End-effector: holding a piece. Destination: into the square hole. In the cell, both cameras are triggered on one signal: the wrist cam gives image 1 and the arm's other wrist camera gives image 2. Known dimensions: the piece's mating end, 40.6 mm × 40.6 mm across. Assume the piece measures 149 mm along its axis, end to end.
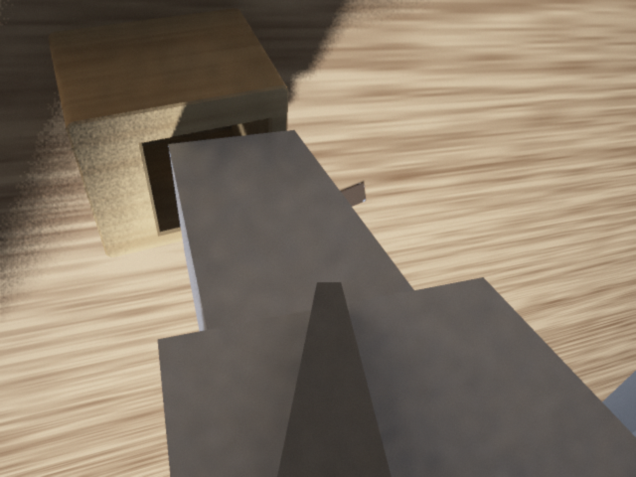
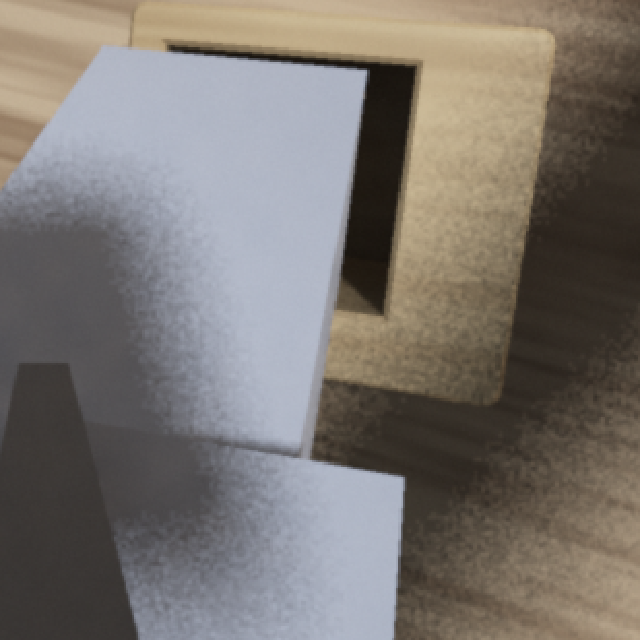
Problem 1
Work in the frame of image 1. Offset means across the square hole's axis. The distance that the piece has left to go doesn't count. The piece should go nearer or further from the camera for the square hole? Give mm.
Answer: Nearer, 2.1 mm.
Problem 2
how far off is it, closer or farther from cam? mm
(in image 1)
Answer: farther, 2.1 mm
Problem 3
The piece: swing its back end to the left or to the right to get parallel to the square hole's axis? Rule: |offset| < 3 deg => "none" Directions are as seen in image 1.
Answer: none
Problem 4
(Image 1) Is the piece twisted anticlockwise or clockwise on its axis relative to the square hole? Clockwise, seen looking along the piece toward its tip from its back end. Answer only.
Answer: clockwise
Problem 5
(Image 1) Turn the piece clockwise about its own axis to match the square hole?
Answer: no
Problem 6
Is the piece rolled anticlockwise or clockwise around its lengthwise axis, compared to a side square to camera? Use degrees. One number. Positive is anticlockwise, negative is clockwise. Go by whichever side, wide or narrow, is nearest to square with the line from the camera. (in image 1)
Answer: -15
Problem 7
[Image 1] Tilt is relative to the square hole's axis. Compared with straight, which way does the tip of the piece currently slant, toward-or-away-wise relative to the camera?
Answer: Away from the camera
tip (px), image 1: (238, 193)
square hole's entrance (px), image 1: (212, 179)
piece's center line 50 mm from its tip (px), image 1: (270, 272)
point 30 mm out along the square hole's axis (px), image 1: (238, 242)
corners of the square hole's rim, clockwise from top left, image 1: (142, 144), (269, 120), (269, 208), (160, 233)
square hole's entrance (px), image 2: (272, 179)
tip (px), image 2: (222, 176)
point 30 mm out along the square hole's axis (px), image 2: (230, 201)
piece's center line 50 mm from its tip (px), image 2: (160, 342)
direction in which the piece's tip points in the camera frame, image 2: [0.29, -0.49, 0.82]
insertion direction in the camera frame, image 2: [0.38, -0.17, 0.91]
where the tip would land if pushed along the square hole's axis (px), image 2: (234, 171)
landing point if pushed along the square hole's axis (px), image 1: (230, 177)
